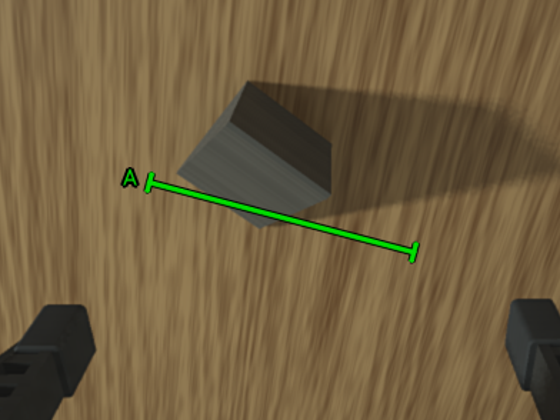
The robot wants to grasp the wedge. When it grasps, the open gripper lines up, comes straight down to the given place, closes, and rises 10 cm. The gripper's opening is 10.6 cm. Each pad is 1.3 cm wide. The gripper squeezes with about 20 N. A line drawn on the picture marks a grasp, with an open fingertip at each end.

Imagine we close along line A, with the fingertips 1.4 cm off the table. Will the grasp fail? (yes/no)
yes
